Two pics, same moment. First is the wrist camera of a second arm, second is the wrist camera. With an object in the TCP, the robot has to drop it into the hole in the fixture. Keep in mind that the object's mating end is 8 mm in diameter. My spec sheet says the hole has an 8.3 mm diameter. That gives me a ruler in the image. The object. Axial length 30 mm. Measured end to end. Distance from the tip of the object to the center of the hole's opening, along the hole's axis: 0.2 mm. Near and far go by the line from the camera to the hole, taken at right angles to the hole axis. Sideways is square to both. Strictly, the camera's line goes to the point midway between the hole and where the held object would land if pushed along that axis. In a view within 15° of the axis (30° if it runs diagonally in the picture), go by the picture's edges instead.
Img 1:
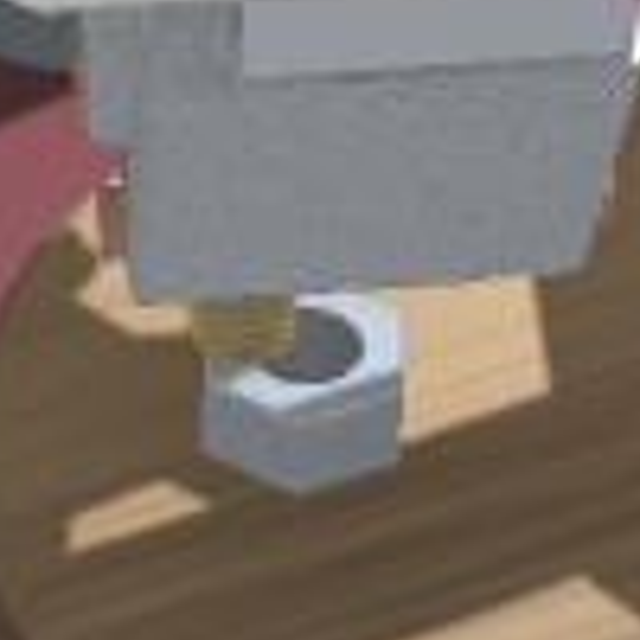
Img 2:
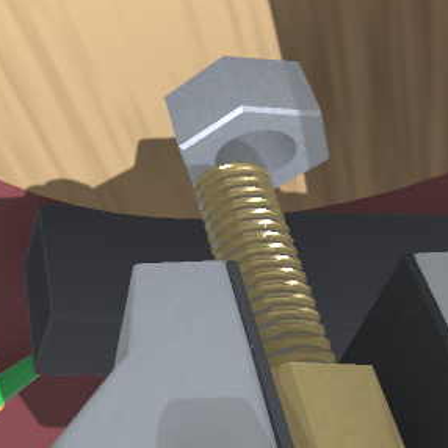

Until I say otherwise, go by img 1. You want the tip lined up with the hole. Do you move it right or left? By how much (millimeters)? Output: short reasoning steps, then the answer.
Tip at (241, 331), hole at (306, 345)
Gap along the axis ≈ 0.2 mm
Pushed straight in, it lands at (241, 332)
Its miss has a component of 64.8 px left
Scale that way ≈ 13.9 px/mm
Offset = 64.8 / 13.9 = 4.7 mm
So: Right, 4.7 mm
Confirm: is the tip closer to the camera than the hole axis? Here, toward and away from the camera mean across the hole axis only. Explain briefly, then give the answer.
Img 1: tip at (241, 331), hole at (306, 345)
Img 2: tip at (230, 181), hole at (255, 155)
Let g be the gap along the axis, d the offset away from img 1's camera, and s the offset to the right in img 1
s ≈ -4.7 mm
In img 1 it looks 0.8 mm out along the axis: 0.74 g + 0.68 d + 0.01 s = 0.8
In img 2 it looks 2.0 mm out along the axis: 0.84 g - 0.29 d - 0.47 s = 2.0
Solving: g = 0.1 mm, d = 1.1 mm
So: No
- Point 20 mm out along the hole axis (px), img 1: (318, 128)
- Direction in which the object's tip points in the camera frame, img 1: [0.03, 0.68, 0.73]
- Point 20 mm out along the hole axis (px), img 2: (325, 346)
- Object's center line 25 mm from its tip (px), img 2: (311, 430)
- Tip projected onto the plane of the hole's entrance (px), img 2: (230, 180)
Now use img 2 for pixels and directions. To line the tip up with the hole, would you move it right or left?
Right
